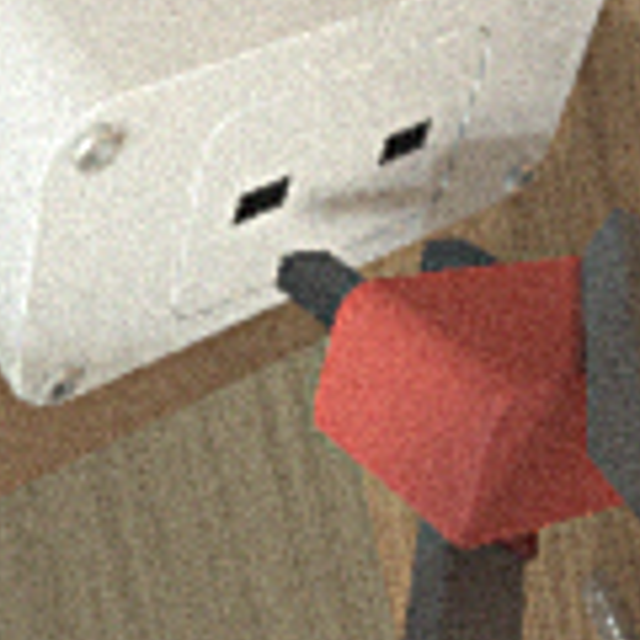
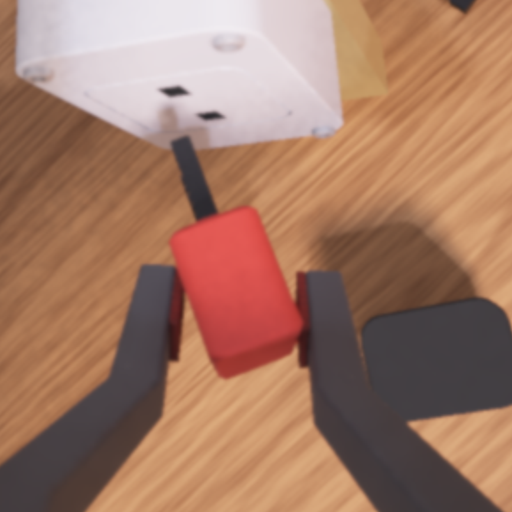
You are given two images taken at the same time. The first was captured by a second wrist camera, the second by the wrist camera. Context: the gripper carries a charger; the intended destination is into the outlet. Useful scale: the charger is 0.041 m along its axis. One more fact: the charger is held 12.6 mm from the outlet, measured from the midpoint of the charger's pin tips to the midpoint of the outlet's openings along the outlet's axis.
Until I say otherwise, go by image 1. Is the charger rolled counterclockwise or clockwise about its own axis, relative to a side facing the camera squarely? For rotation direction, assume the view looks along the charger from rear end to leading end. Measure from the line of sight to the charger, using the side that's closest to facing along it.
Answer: Counterclockwise

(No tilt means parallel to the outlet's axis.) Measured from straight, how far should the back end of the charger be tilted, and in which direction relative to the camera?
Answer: 15°, away from the camera

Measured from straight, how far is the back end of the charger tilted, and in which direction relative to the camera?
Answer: 15°, toward the camera

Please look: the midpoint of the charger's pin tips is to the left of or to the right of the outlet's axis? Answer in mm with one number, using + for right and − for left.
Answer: -4

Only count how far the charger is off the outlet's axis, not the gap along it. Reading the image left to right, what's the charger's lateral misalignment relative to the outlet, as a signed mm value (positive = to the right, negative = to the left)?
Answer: -4 mm

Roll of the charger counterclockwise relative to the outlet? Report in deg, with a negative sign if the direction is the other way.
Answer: -18

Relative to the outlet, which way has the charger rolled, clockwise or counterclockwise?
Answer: Clockwise
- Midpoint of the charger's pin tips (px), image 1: [370, 258]
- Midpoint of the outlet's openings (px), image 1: [336, 170]
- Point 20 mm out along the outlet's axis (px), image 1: [437, 283]
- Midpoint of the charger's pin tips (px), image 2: [184, 159]
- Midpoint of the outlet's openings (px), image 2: [193, 104]
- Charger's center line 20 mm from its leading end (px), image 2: [218, 250]
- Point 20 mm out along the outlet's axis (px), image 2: [198, 197]
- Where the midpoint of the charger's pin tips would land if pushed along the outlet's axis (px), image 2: [182, 100]
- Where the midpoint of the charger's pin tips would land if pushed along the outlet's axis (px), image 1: [308, 187]

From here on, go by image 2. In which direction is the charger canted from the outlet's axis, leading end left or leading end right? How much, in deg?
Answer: 17 degrees left

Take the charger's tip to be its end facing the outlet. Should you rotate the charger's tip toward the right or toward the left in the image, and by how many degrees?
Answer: Toward the right, 17°
